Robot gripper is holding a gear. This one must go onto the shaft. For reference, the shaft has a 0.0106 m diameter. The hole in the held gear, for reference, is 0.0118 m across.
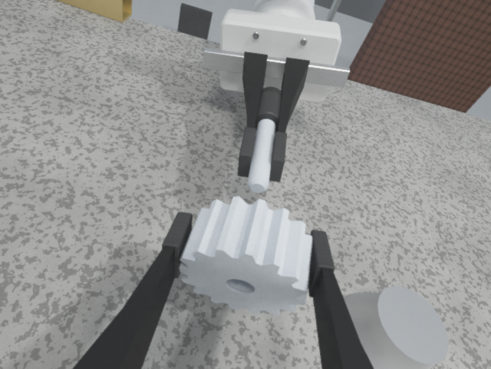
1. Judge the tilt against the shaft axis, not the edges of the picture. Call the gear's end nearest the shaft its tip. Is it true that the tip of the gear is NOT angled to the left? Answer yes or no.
yes
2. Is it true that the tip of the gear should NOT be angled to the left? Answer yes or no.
no
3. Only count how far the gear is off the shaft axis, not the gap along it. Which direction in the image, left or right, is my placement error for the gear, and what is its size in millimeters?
Right, 1.1 mm
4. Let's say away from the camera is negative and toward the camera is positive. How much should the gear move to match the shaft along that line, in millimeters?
+1.6 mm
